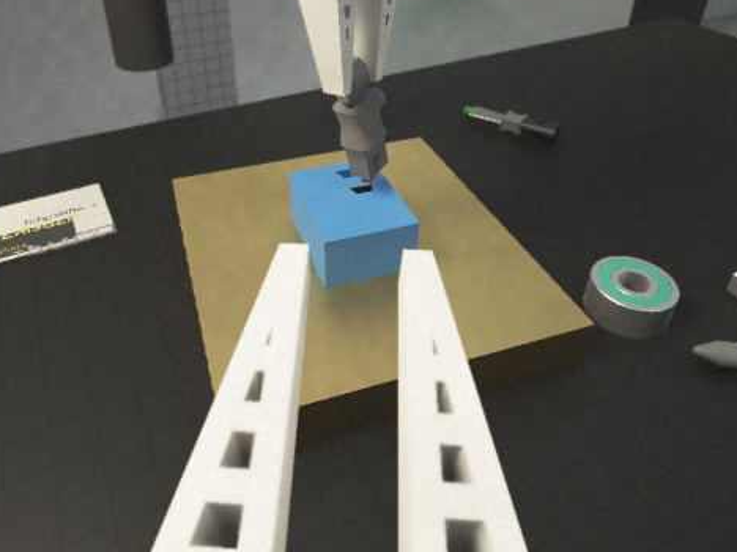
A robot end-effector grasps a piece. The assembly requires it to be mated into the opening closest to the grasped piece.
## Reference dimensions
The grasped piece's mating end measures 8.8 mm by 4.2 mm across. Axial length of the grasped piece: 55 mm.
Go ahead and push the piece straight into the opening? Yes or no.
No. Swing the piece's tail end 11° right and 5° farther from the camera, pivoting on its lower end. Twist it 34° clockwise, as seen from its tail end. Shift the piece 4 mm left and 2 mm closer to the camera. Then guide it straight in.
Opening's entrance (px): [362, 189]
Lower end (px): [371, 177]
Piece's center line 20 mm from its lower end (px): [364, 139]
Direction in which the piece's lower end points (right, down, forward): [0.20, 0.79, 0.58]
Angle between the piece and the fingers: 14°
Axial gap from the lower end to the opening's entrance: 5 mm
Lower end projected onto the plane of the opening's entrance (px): [371, 187]
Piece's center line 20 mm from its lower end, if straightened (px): [373, 136]
